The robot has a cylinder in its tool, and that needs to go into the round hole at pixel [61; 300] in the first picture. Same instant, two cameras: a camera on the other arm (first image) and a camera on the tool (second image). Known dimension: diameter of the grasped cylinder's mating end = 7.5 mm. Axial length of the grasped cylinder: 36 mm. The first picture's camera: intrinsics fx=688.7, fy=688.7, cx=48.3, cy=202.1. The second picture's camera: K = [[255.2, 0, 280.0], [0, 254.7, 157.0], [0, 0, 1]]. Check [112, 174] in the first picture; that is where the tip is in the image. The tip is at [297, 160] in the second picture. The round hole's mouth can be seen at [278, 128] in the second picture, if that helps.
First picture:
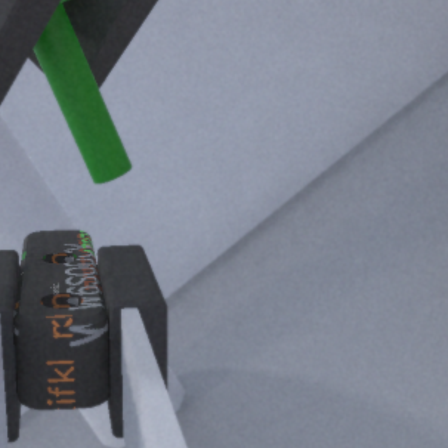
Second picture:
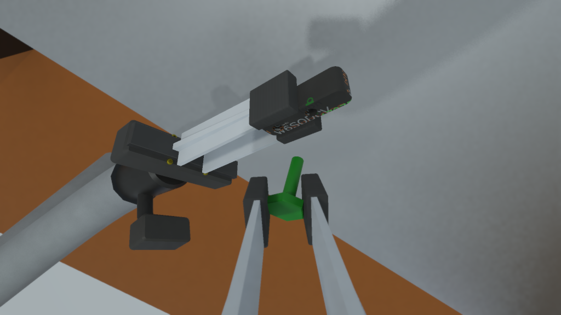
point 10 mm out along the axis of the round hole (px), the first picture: [59, 246]
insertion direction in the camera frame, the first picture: [0.04, 0.97, 0.22]
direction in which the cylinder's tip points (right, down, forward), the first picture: [0.42, 0.87, 0.25]
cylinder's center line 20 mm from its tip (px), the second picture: [291, 186]
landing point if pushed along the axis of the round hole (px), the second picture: [295, 130]
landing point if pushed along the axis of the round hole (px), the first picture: [115, 286]
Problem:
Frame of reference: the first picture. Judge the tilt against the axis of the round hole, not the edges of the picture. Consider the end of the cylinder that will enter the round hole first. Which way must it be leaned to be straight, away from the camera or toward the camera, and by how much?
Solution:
Toward the camera, 4°
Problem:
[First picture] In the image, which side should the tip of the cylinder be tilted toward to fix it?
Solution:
Left
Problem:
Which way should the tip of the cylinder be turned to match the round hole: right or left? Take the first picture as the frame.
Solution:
Left
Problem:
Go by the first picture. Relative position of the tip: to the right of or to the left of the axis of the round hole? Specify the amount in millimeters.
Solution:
9.7 mm right
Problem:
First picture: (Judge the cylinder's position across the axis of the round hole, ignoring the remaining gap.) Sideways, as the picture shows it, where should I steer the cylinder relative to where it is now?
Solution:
Further left
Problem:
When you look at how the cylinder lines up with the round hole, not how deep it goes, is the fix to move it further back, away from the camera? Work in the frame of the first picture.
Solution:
No
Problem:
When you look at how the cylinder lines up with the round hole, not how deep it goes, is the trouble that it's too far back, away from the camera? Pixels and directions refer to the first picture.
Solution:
Yes
